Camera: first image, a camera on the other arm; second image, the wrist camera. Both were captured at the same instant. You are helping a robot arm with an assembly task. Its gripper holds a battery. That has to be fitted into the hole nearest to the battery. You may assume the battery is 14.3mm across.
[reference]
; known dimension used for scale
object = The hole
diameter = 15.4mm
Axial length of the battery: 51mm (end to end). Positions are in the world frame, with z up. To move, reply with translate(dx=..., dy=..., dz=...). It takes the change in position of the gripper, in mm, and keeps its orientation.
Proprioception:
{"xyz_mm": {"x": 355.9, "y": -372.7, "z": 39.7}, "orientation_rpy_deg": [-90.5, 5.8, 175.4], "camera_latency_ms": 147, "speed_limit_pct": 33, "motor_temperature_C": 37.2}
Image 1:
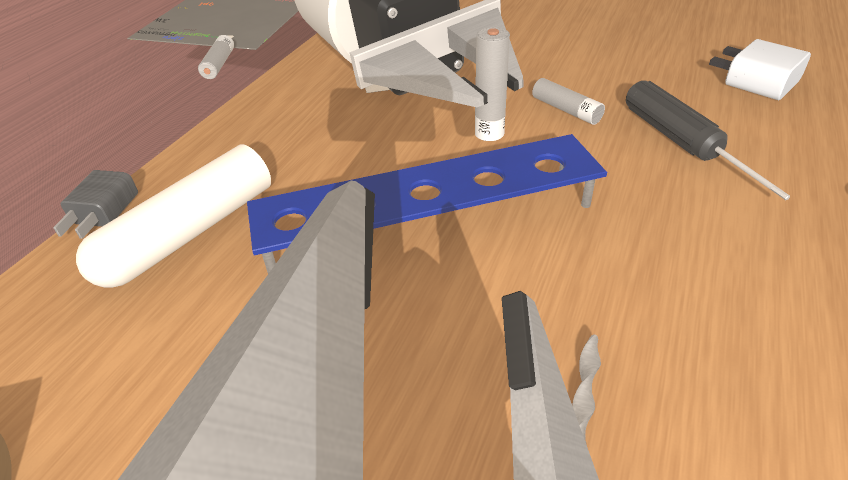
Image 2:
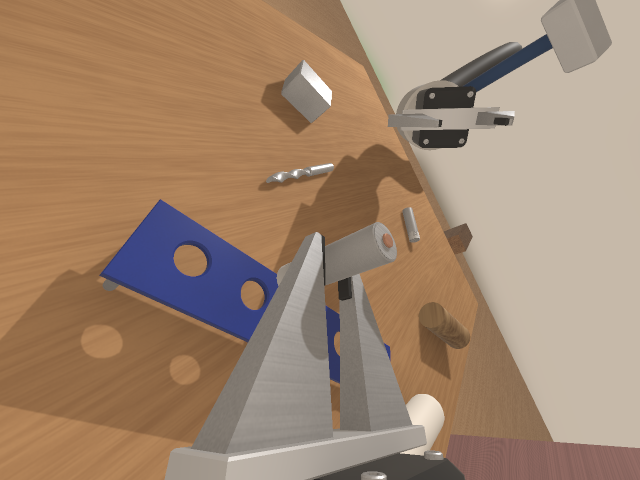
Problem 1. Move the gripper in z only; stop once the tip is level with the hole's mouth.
translate(dx=0.0, dy=0.0, dz=-25.4)
